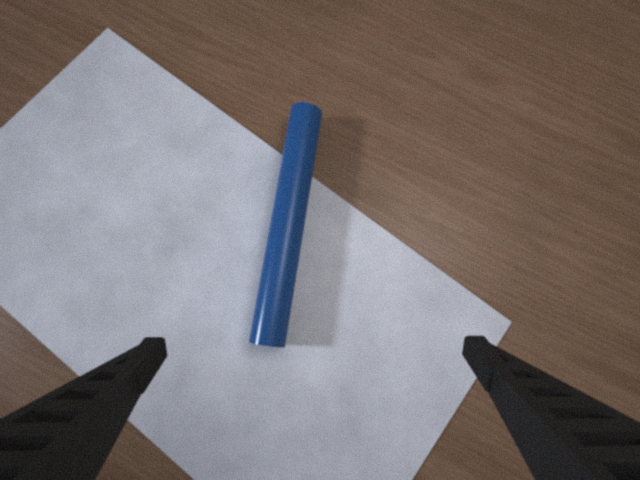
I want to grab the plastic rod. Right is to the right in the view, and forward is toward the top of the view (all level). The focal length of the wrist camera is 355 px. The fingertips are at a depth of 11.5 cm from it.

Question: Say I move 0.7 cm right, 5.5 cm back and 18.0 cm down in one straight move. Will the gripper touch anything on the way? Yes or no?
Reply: Yes

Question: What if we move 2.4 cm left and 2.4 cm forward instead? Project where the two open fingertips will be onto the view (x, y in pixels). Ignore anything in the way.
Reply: (102, 272) and (386, 272)

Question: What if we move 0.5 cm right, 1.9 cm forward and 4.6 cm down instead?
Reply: (222, 294) and (429, 293)

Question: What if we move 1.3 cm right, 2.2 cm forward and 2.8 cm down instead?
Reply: (231, 285) and (461, 285)

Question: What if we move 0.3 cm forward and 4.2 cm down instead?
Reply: (206, 331) and (423, 330)

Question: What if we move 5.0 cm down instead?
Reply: (211, 337) and (418, 336)

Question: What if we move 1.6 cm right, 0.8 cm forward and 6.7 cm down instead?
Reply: (253, 318) and (439, 317)

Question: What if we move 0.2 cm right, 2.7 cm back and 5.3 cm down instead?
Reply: (214, 398) and (425, 397)
